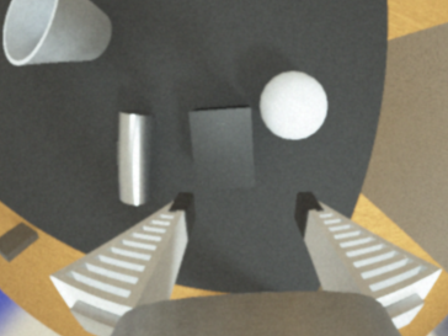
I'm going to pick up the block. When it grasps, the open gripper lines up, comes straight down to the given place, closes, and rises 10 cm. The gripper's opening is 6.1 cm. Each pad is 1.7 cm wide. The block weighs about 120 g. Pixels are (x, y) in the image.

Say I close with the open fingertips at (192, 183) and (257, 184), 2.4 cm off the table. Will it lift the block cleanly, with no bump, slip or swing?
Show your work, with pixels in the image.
Way in: clear.
The fingers overlap it by 1.4 cm from their tips.
Width at the pads: 4.9 cm
Once gripped, the pads press on it head-on.
Weight: about 120 g
Center of mass: (224, 145), 3.3 cm horizontally from the middle of where it's gripped
The pads can hold that.
Answer: Yes
